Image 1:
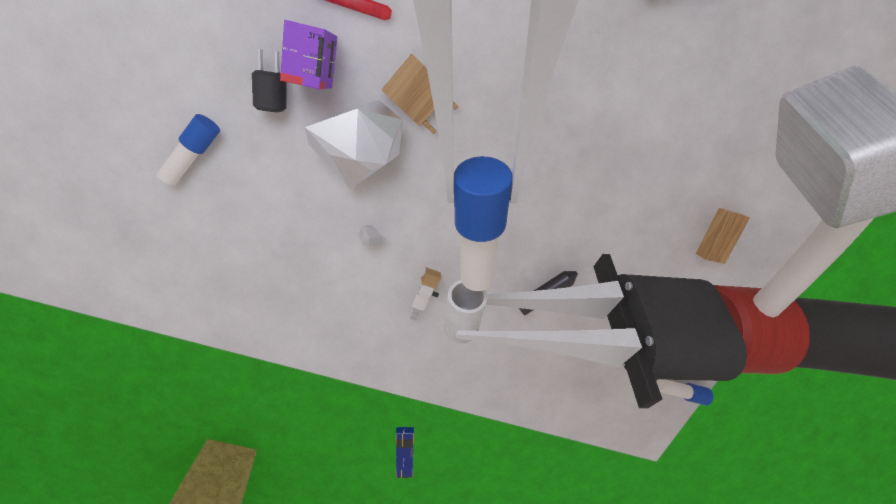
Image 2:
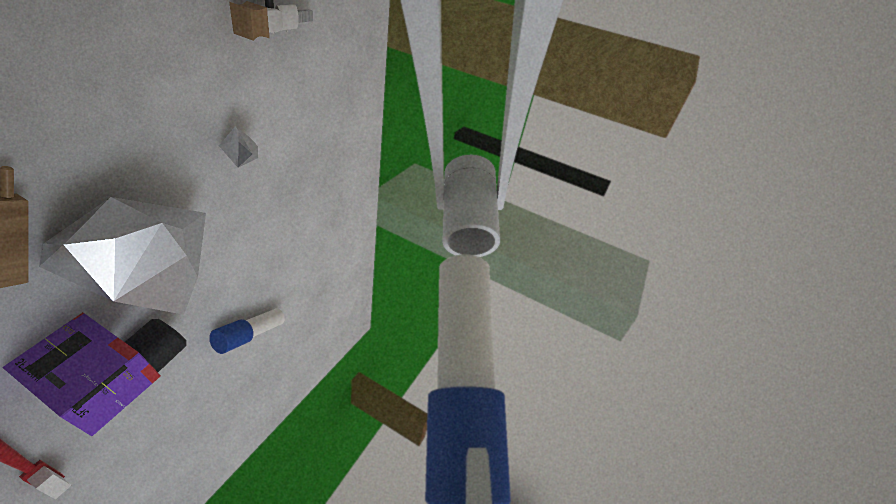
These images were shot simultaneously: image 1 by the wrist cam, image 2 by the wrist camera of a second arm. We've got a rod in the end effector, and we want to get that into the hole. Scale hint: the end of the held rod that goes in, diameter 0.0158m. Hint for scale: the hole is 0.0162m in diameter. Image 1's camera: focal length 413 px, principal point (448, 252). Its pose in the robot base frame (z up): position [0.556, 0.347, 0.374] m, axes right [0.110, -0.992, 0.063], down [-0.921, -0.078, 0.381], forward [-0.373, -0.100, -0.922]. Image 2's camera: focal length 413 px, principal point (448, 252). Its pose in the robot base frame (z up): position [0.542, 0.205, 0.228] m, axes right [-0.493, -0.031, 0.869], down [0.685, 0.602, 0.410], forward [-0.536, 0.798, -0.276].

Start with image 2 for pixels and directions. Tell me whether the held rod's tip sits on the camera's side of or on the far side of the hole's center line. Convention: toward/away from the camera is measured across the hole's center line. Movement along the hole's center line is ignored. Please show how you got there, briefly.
Image 2: tip at (464, 264), hole at (471, 242)
Image 1: tip at (477, 278), hole at (467, 295)
Let g be the gap along the axis, d the offset away from image 2's camera, and s the offset to the right in image 2
s ≈ -2.4 mm
In image 2 it looks 6.9 mm out along the axis: 0.82 g + 0.58 d + 0.01 s = 6.9
In image 1 it looks 2.9 mm across the axis (right is positive): -0.96 d + 0.28 s = 2.9
Solving: g = 11.1 mm, d = -3.7 mm
Answer: camera's side

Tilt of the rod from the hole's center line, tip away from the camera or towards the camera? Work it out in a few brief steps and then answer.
Tip at (464, 264)
50 mm back along its center line: (466, 435)
If it were straight, that would be at (465, 432)
The difference has a component of 3.7 px away from the camera
At about 0.76 px/mm, that's 3.7 / 0.76 = 4.9 mm
Its back end leans asin(4.9 / 50) = 6° that way, so its tip points towards the camera
Answer: towards

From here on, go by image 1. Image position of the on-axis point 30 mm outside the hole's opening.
(475, 258)

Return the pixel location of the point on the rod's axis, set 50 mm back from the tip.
(481, 204)

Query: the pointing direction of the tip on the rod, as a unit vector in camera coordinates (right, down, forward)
[0.02, 0.62, 0.79]

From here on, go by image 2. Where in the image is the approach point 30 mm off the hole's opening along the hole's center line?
(473, 323)

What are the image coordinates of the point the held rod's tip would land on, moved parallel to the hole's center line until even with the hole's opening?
(464, 235)

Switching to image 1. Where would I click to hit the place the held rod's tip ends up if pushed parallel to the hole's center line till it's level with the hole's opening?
(474, 291)

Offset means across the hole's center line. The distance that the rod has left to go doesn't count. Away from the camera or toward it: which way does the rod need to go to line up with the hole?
toward

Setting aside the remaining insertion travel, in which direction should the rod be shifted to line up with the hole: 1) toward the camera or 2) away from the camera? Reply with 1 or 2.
1
